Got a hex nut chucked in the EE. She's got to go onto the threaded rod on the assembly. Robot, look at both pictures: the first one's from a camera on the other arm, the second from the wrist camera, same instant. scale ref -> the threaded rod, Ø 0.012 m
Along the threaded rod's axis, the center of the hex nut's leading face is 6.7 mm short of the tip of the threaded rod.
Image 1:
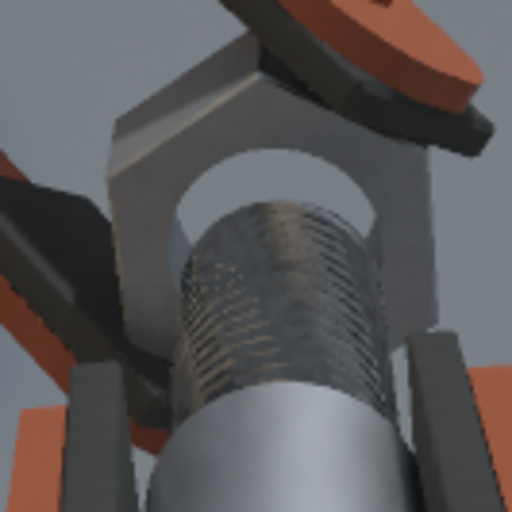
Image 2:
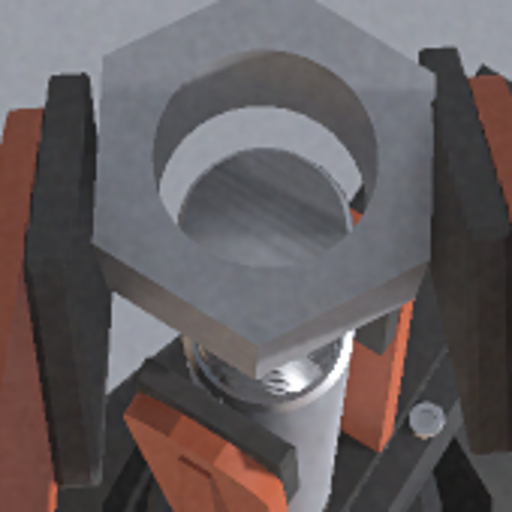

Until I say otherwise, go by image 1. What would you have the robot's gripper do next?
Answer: It's lined up and straight, so push it straight on.
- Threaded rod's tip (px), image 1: (280, 292)
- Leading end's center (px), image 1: (275, 252)
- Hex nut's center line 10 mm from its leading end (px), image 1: (276, 194)
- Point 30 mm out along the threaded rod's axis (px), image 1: (275, 135)
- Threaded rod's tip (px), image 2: (264, 230)
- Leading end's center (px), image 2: (262, 206)
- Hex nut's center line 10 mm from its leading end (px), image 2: (266, 158)
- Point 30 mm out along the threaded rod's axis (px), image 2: (258, 77)
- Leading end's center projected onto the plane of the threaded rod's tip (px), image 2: (263, 234)
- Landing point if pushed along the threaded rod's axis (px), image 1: (276, 291)
